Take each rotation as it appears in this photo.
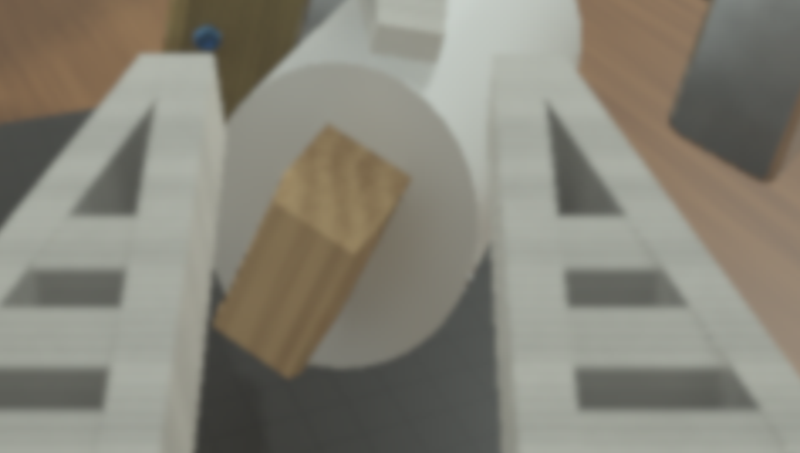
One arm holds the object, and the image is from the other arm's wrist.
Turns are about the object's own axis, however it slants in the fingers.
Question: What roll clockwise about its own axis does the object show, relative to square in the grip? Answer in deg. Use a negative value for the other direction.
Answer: +10
